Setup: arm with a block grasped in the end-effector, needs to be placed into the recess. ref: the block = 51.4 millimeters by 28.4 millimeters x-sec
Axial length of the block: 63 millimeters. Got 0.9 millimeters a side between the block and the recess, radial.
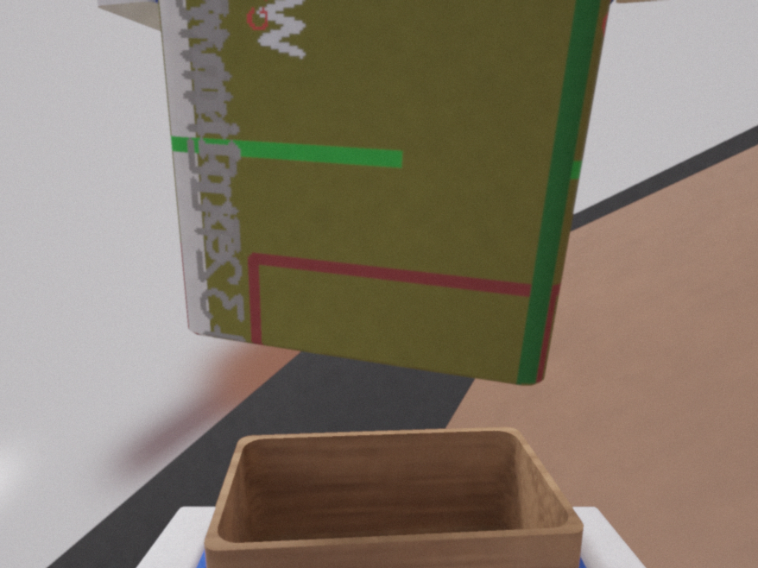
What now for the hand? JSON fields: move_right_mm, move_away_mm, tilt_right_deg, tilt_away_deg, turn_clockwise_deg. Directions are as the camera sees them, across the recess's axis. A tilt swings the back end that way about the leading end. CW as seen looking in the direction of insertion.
{"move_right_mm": 2.4, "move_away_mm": -0.5, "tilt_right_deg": -2, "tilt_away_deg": 6, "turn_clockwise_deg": -19}
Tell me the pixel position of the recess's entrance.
(388, 476)
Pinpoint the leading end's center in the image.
(374, 323)
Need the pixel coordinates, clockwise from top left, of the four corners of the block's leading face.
(187, 333), (267, 280), (534, 314), (538, 388)
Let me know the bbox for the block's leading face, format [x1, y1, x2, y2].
[187, 280, 538, 388]
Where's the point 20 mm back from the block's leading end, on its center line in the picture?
(380, 197)
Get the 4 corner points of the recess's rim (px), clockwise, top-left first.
(245, 439), (511, 429), (577, 526), (212, 544)
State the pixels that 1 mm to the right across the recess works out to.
5.8
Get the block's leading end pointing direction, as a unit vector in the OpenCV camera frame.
[-0.04, 0.93, 0.36]
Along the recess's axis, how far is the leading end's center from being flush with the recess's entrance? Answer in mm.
27 mm
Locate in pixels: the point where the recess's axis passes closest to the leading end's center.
(389, 324)
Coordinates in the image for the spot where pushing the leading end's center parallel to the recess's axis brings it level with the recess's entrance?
(374, 475)
